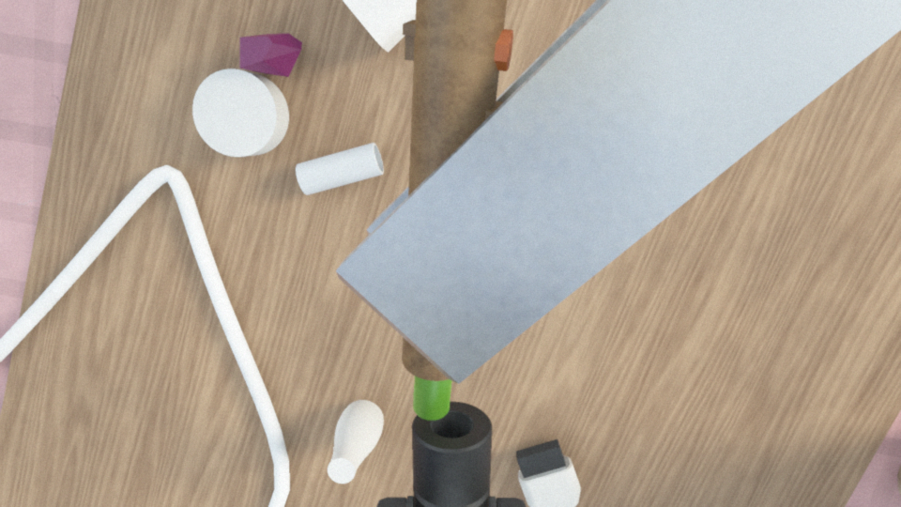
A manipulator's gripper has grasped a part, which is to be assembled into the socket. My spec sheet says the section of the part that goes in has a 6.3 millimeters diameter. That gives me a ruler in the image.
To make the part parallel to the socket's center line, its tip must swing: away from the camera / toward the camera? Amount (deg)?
toward, 8°
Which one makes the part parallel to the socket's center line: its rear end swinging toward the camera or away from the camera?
away
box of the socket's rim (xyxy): [431, 411, 472, 437]
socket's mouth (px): (452, 423)
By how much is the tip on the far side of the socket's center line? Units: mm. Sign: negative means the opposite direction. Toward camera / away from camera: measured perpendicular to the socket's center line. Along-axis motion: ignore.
1.1
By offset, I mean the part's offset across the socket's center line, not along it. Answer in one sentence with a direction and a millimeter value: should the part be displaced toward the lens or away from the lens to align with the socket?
It should be displaced 1.1 mm toward the lens.
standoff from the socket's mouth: 2.6 mm
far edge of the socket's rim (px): (451, 411)
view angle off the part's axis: 46°
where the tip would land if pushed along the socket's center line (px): (431, 420)
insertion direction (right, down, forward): [0.00, 0.94, 0.35]
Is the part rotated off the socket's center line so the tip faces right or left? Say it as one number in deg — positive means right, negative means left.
-4
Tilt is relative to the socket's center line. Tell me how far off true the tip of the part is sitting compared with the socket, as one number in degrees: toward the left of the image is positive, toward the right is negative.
4°
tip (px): (431, 407)
